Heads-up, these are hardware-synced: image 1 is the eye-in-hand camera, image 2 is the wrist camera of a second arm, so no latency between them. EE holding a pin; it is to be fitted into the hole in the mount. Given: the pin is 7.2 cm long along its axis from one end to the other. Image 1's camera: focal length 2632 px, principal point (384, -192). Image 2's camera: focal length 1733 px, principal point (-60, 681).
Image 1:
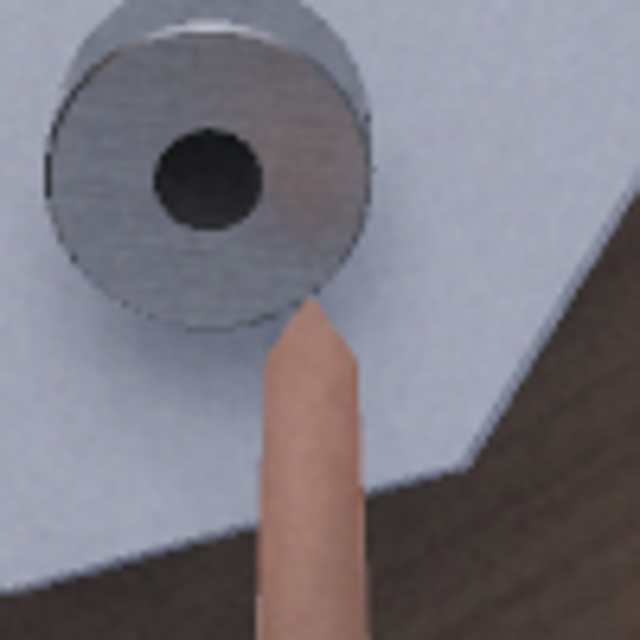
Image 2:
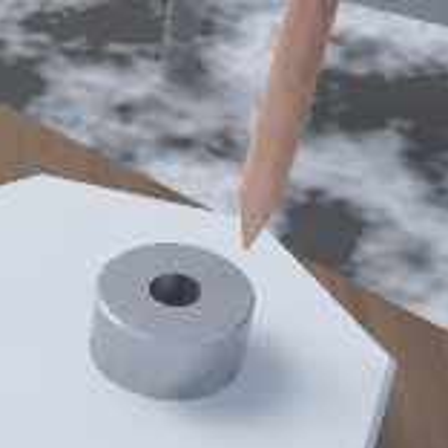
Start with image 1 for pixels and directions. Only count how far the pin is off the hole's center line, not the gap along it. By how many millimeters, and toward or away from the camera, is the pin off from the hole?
5.7 mm away from the camera.

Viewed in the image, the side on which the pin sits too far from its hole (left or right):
Right

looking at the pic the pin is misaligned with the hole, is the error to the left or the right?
to the right

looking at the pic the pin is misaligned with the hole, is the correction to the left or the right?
to the left

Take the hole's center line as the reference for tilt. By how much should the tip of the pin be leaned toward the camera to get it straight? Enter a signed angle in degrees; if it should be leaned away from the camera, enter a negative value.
-4°

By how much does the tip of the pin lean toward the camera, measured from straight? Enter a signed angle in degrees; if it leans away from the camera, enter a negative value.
4°

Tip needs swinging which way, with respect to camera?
Away from the camera.
